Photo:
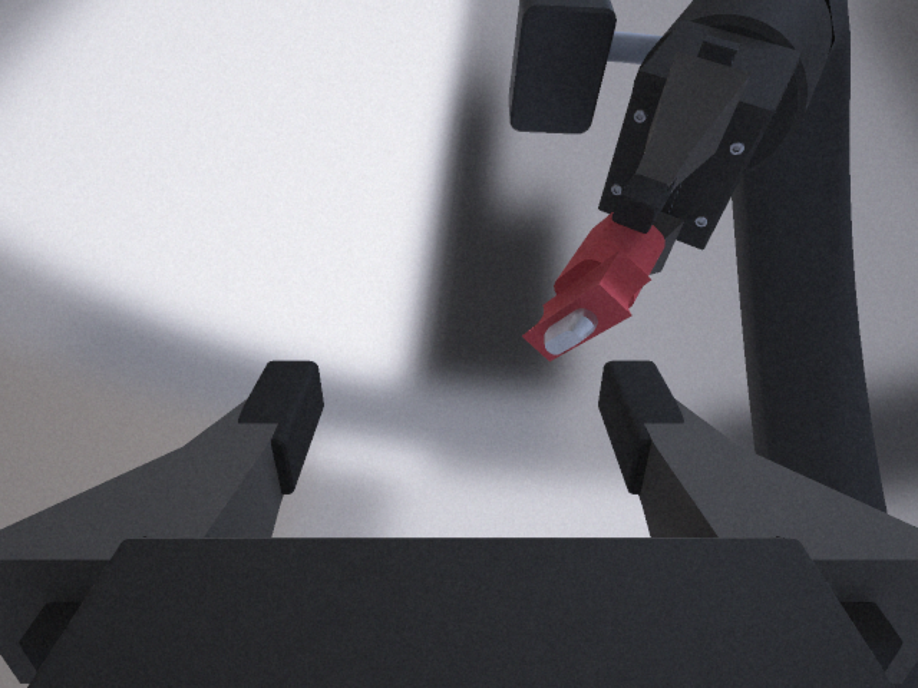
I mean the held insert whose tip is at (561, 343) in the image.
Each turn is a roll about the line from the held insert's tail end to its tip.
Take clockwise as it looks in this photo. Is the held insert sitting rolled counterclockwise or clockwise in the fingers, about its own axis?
clockwise
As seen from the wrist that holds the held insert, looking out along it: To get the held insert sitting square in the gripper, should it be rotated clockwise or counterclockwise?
clockwise
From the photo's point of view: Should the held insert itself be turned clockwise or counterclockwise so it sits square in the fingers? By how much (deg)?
counterclockwise, 28 degrees
